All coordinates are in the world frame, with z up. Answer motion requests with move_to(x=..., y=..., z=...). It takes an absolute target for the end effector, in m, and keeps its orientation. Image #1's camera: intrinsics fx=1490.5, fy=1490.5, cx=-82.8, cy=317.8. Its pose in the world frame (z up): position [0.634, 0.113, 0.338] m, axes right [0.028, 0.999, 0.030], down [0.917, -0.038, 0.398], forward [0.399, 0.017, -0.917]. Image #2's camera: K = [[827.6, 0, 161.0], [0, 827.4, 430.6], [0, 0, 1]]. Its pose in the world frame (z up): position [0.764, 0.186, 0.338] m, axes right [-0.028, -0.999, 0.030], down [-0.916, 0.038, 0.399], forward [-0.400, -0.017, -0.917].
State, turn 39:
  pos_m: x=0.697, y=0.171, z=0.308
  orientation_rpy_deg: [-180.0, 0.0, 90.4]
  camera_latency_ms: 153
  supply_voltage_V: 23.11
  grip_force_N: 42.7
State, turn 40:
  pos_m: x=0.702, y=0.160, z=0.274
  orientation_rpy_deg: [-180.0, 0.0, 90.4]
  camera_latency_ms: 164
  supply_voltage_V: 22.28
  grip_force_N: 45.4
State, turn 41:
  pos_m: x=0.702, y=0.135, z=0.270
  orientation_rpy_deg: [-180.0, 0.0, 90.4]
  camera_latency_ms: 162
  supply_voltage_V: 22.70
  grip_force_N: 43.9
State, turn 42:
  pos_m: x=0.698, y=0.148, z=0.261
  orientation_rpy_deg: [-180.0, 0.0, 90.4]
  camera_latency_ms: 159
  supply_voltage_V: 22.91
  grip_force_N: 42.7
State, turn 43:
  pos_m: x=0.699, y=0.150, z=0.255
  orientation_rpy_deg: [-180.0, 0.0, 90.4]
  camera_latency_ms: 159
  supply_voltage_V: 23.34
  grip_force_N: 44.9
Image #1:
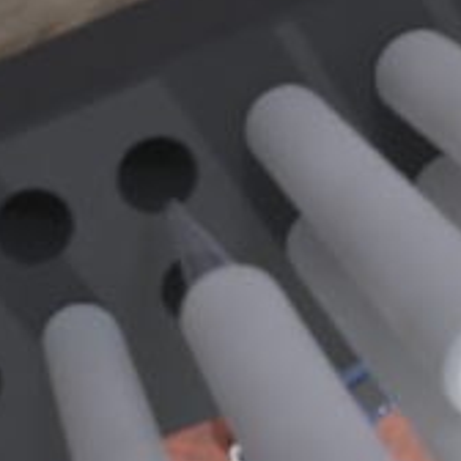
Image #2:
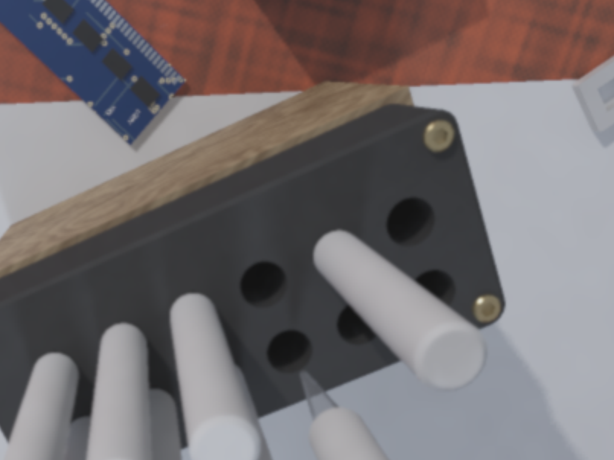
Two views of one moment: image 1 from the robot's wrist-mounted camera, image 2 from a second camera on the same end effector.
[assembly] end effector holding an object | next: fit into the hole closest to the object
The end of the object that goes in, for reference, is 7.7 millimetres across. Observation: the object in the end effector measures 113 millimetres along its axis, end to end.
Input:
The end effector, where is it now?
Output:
x=0.699, y=0.150, z=0.255
